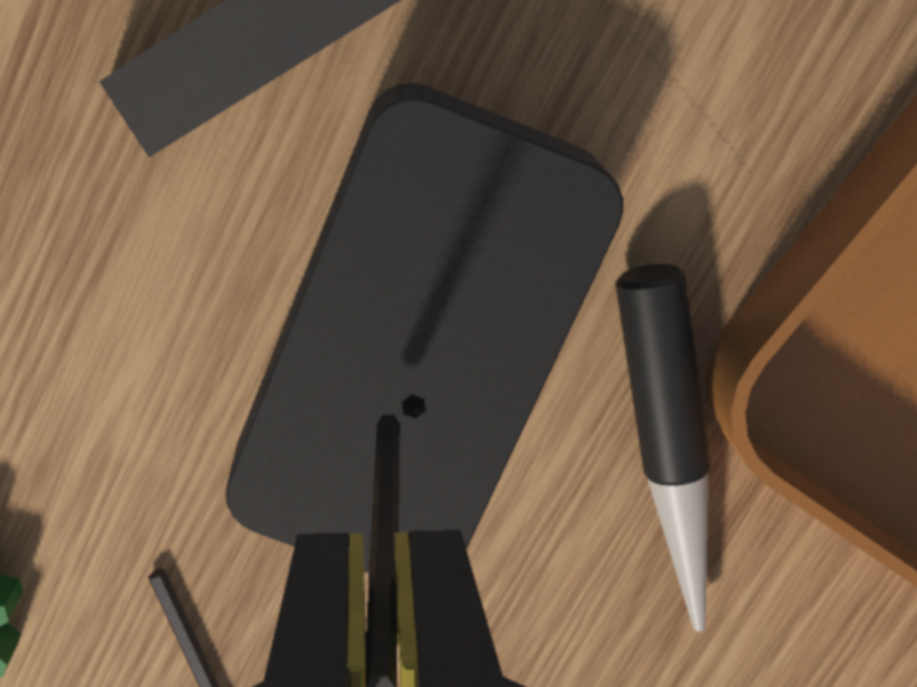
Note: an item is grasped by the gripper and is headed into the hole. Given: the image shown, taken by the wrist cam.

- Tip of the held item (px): (388, 422)
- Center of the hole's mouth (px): (413, 406)
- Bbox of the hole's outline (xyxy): [401, 394, 426, 418]
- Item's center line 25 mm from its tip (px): (386, 486)
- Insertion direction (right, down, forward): [0.02, -0.31, 0.95]
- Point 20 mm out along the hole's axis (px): (417, 450)
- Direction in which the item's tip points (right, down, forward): [0.05, -0.34, 0.94]
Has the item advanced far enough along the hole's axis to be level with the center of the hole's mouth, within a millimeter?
No
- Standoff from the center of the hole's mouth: 7 mm
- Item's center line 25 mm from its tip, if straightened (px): (390, 482)
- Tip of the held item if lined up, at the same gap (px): (415, 421)
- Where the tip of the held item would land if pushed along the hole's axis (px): (387, 407)
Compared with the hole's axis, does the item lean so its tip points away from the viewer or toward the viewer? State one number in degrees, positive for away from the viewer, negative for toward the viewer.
-1
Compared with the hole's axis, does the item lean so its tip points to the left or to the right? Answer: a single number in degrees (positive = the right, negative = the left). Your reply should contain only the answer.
2
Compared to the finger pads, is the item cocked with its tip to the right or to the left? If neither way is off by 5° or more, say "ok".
ok
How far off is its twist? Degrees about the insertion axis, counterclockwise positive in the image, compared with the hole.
+23
